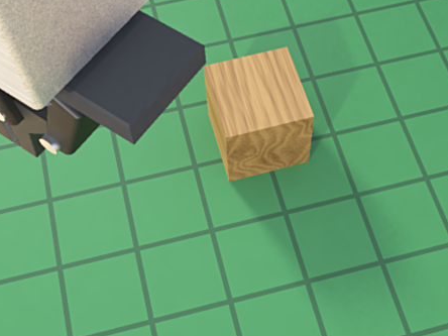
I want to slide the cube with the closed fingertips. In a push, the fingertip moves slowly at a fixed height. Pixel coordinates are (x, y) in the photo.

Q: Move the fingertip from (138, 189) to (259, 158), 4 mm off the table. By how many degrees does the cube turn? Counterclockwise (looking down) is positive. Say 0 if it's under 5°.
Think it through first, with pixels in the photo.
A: In the photo, it goes mostly right.
The center of mass is at (257, 115). Projected to the push's height, it's at (257, 132).
The push's line passes below the center of mass.
Pushing right, below the center of mass, turns it counterclockwise.
Answer: 40
